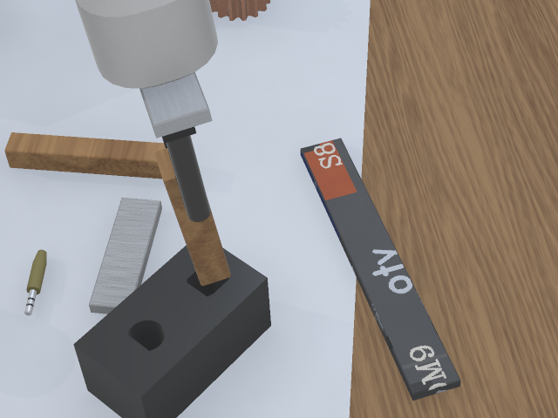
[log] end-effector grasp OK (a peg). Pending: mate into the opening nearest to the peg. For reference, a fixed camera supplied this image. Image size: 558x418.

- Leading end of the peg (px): [212, 268]
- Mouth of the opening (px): [208, 279]
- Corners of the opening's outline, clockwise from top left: [184, 281], [207, 260], [231, 277], [208, 297]
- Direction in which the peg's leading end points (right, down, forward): [0.10, 0.50, 0.86]
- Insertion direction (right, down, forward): [0.04, 0.65, 0.76]
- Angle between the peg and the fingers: 11°
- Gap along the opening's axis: 4.9 mm
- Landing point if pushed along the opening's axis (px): [212, 274]
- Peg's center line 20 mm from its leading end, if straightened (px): [208, 240]
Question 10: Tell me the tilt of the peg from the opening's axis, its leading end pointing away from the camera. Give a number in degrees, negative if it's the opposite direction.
10
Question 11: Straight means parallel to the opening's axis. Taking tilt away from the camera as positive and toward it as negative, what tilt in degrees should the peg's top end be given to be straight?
+10°
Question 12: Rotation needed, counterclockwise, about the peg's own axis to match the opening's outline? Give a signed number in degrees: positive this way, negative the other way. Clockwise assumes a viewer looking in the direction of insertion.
32
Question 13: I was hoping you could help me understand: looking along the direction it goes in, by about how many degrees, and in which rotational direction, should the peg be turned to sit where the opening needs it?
32° counterclockwise
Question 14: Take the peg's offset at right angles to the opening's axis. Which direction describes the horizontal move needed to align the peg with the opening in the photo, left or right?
Left
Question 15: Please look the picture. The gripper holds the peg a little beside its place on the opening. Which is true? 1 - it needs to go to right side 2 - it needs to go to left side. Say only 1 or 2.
2
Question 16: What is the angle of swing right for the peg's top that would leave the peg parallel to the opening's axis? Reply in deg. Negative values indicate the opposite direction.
5
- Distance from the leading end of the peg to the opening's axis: 3.2 mm
